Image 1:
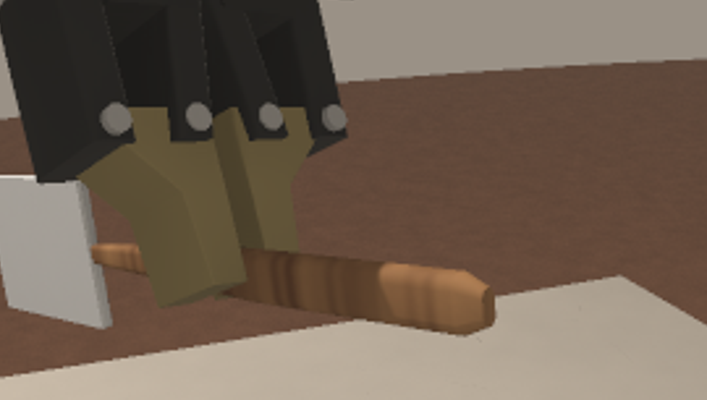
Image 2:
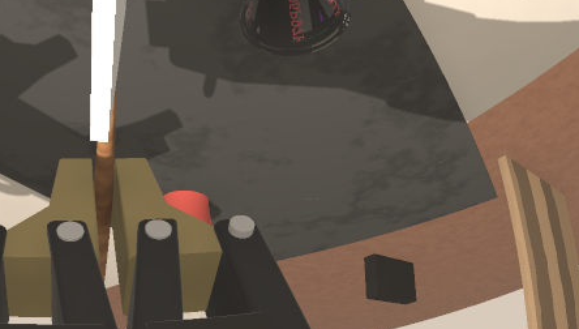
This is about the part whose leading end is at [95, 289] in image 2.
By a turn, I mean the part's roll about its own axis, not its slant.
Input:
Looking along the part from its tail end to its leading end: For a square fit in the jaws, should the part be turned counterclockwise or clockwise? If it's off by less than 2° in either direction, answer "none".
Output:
counterclockwise

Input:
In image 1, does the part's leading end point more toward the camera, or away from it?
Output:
toward

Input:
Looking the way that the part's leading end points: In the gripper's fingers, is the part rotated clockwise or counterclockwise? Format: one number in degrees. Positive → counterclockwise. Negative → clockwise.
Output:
-10

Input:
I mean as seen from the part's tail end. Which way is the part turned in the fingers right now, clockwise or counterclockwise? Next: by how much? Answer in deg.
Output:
clockwise, 10°

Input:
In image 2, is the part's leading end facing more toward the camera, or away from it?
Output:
away
